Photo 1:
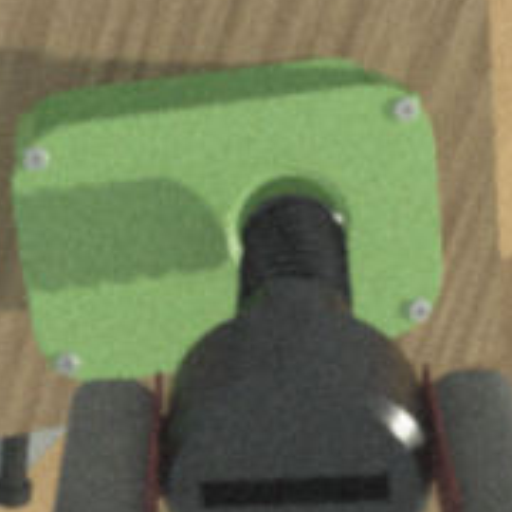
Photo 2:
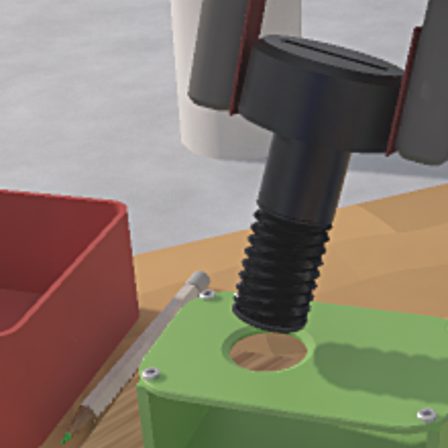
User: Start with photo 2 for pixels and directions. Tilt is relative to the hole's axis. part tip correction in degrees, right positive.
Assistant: 16
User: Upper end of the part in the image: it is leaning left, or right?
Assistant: right
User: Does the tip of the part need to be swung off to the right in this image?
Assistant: Yes.
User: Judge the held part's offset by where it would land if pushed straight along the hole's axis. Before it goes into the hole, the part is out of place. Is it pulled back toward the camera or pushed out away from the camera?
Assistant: Pulled back
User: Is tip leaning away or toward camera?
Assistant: toward
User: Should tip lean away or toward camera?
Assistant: away
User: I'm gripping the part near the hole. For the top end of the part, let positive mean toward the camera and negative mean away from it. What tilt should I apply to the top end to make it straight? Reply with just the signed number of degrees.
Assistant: 9
